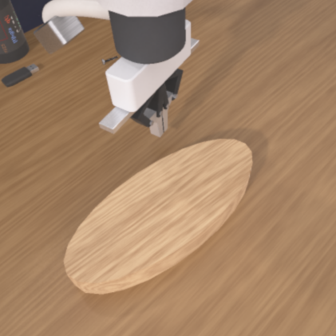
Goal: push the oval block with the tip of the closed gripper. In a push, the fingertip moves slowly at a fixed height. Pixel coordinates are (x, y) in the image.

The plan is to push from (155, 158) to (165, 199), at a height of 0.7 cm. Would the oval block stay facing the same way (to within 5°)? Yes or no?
Yes
